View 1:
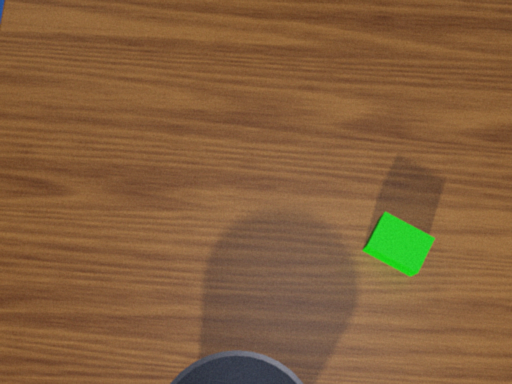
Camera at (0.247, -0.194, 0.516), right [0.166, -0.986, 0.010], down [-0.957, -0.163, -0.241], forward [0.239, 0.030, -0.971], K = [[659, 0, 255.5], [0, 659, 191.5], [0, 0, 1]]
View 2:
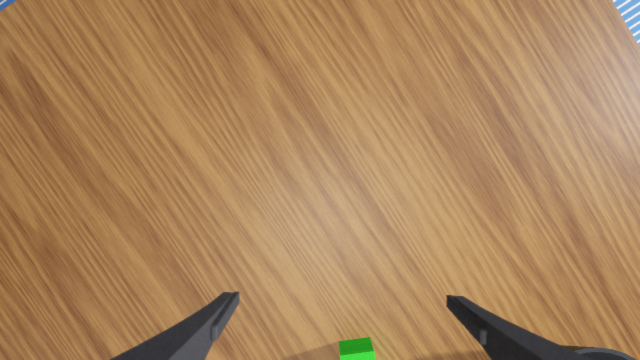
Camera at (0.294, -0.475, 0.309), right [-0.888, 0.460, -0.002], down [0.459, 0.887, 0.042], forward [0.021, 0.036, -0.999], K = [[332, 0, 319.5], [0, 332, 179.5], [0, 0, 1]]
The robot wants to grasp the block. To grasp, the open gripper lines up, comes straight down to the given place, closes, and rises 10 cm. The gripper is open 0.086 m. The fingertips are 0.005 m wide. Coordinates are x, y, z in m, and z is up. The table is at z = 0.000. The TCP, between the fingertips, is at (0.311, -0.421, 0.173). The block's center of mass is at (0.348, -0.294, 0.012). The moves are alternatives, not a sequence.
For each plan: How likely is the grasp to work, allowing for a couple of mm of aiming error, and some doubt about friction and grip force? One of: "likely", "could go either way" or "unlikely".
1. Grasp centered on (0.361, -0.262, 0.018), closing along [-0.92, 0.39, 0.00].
unlikely
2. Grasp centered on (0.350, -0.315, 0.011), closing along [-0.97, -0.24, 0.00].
unlikely
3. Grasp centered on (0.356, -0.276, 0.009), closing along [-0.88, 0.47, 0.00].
likely
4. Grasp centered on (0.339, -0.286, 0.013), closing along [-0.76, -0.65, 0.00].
unlikely
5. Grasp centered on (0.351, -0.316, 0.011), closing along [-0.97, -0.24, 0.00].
unlikely
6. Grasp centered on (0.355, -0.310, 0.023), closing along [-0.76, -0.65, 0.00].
unlikely
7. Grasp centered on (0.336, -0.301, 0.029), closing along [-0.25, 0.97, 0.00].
unlikely
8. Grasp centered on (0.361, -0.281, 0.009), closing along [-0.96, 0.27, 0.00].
likely
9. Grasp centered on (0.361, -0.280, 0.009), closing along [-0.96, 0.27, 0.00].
could go either way
